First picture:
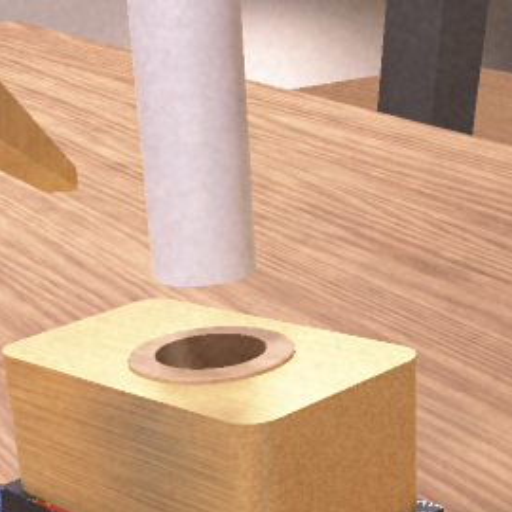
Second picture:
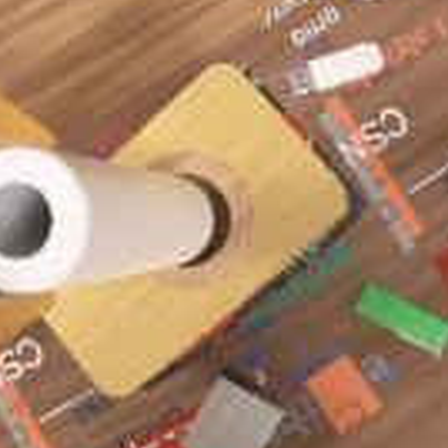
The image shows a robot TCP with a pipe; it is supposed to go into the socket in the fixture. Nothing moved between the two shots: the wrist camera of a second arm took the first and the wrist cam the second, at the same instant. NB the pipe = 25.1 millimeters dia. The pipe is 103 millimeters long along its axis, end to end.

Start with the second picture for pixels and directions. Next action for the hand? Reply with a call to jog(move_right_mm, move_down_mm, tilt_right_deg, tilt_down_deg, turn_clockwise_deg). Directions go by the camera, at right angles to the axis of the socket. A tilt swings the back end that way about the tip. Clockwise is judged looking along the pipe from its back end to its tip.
jog(0.0, 0.1, 0, 0, 0)
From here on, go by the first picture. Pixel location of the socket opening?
(210, 350)
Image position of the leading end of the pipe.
(204, 272)
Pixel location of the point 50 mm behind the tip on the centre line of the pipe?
(188, 57)
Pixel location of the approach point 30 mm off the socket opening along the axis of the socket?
(201, 231)
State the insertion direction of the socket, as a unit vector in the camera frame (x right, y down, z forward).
[0.12, 0.92, 0.38]
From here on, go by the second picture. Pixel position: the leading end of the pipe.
(169, 220)
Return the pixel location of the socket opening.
(185, 220)
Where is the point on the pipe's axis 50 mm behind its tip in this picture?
(114, 220)
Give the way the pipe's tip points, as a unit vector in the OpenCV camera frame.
[0.39, 0.00, 0.92]
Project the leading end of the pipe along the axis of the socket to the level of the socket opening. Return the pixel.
(185, 220)
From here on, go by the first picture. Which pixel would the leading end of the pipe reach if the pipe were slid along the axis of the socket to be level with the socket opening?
(210, 350)
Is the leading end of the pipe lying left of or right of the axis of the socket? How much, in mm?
0 mm
